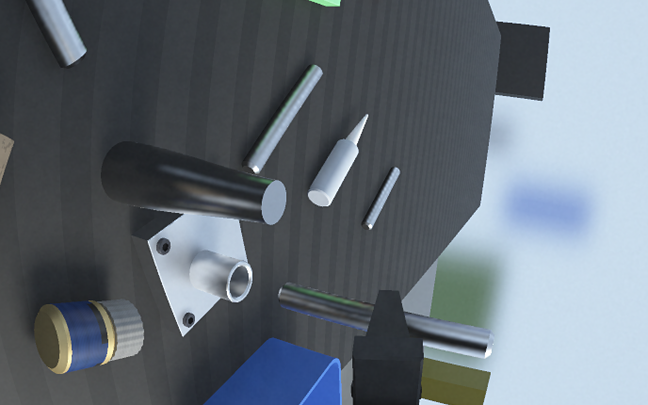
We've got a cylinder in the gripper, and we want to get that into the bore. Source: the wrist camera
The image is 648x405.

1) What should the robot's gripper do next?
It's lined up and straight, so push it straight in.
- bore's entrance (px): (240, 282)
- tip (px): (282, 293)
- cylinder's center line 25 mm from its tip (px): (343, 310)
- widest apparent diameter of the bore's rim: 32 px
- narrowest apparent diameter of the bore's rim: 18 px
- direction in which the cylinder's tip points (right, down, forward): [-0.95, -0.16, 0.27]
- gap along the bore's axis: 20 mm
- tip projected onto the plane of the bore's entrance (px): (241, 281)
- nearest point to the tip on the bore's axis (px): (281, 294)
